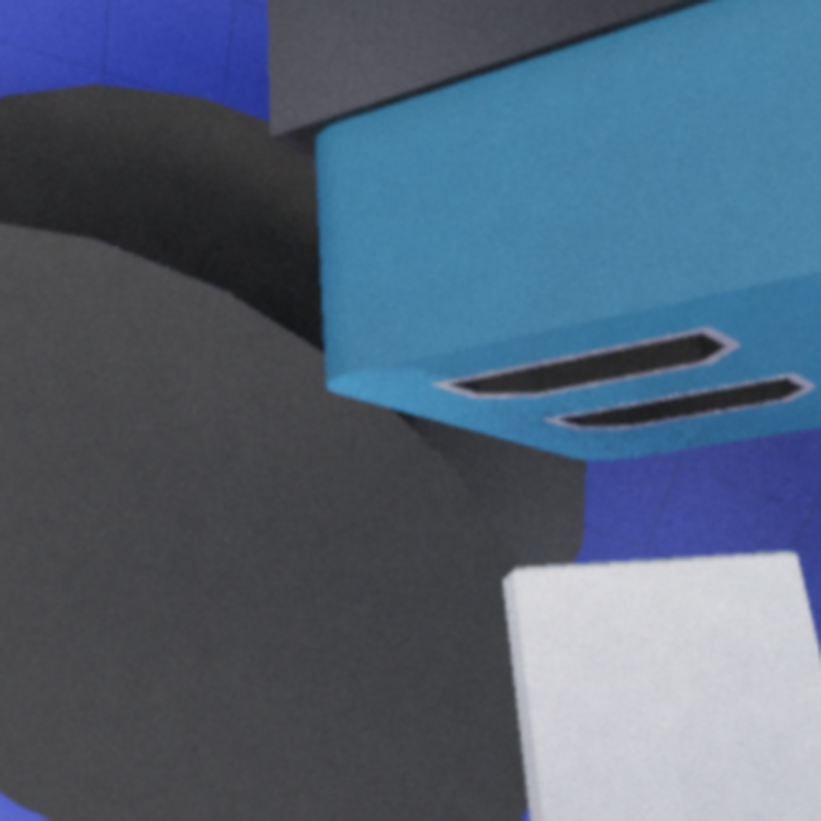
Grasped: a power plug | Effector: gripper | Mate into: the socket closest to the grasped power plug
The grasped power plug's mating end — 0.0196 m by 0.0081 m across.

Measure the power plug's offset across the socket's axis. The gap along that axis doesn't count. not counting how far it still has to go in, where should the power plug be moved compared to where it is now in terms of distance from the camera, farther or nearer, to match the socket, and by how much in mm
nearer, 5.3 mm
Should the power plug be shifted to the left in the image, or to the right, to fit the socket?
It should be shifted to the left.
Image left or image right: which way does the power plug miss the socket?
Image right
